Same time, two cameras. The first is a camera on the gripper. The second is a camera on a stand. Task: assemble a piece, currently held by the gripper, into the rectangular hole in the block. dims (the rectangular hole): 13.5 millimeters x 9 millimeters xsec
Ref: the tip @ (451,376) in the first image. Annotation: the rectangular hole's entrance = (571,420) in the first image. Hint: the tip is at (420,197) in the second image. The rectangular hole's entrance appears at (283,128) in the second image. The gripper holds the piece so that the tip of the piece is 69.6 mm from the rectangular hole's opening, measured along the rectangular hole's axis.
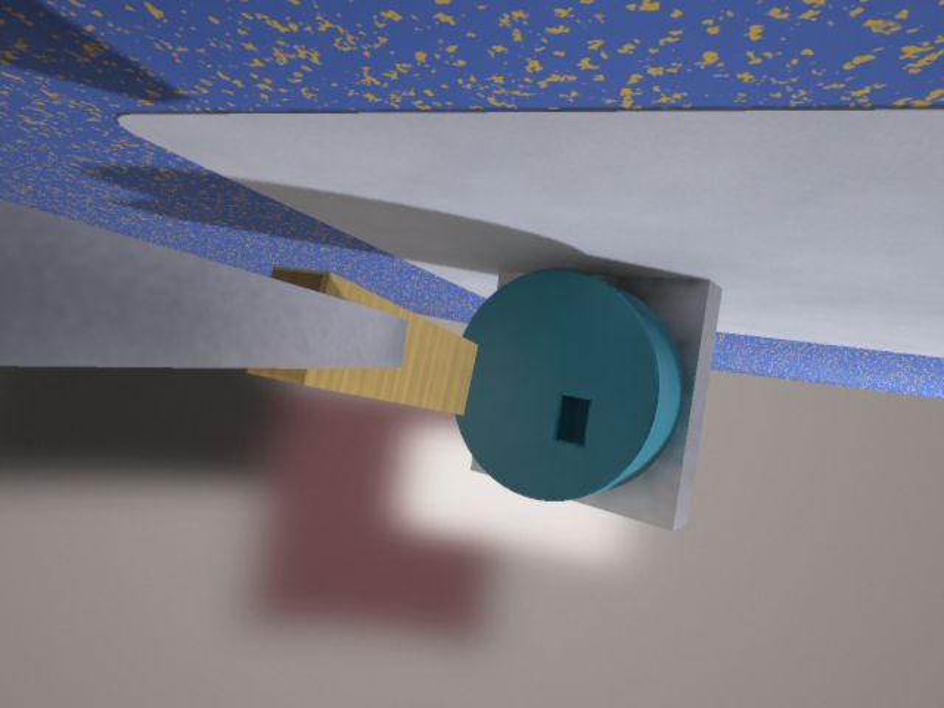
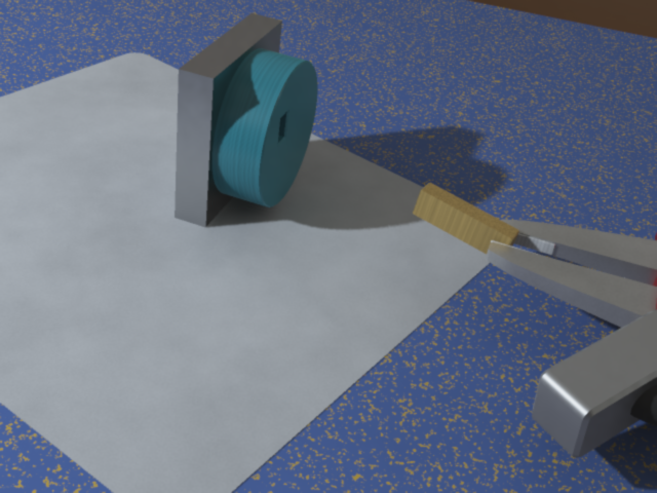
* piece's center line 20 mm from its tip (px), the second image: (460,219)

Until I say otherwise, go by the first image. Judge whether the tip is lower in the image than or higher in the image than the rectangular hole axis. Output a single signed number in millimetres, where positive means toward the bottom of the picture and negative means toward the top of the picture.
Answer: -9

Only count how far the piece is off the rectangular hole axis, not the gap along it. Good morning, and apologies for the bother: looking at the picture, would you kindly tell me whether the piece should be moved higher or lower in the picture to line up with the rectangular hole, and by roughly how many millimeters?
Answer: Lower, by 9 mm

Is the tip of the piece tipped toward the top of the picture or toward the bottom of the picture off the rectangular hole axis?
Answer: down
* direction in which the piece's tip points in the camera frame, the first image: [0.40, 0.18, 0.90]
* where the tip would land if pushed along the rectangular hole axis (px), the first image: (600,389)

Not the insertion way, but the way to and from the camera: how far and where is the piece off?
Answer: 9 mm too close to the camera
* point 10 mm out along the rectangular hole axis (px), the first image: (555,420)
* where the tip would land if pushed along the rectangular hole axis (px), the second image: (274,154)
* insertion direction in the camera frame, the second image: [-0.93, -0.29, 0.21]
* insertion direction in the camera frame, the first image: [0.59, 0.09, 0.80]
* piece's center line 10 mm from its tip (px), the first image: (426,368)
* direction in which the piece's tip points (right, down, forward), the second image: [-0.83, -0.48, 0.29]

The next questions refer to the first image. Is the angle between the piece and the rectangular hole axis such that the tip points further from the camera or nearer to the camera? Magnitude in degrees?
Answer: 12° further

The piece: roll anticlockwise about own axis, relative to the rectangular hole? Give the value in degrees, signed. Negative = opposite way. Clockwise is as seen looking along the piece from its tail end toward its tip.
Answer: 0

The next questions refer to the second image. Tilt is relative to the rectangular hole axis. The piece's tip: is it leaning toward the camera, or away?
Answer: away

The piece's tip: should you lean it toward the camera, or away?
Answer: toward

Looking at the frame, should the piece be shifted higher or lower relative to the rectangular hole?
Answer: Higher

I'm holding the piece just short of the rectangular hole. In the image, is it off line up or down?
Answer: down
